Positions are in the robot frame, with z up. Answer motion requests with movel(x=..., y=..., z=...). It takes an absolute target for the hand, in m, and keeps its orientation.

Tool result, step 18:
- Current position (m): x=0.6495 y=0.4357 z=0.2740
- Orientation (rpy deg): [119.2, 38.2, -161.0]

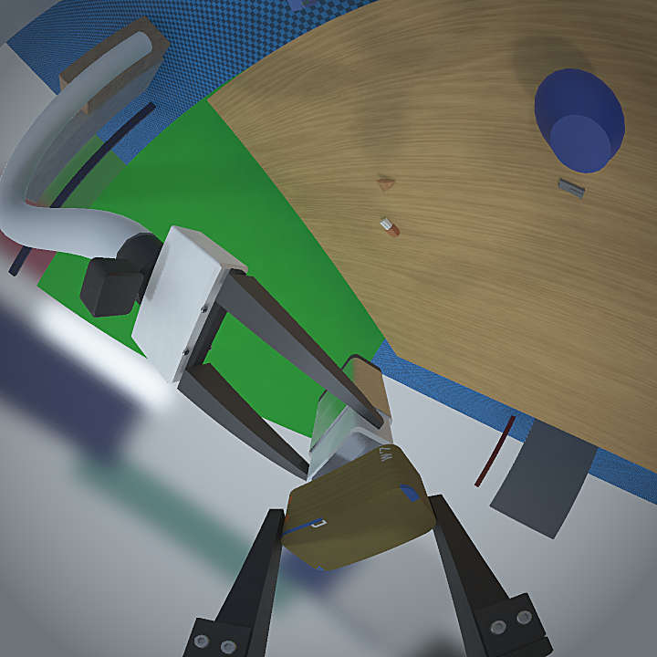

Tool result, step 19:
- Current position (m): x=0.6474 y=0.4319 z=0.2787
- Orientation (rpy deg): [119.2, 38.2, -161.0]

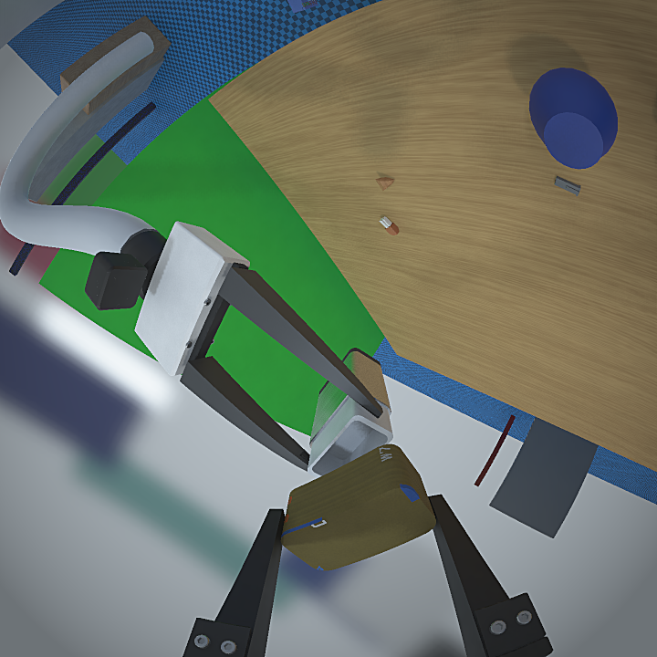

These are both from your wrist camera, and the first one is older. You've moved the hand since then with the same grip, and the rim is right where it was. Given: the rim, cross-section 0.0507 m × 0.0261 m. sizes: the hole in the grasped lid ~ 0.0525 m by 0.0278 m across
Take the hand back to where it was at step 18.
movel(x=0.6495, y=0.4357, z=0.2740)

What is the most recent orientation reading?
[119.2, 38.2, -161.0]
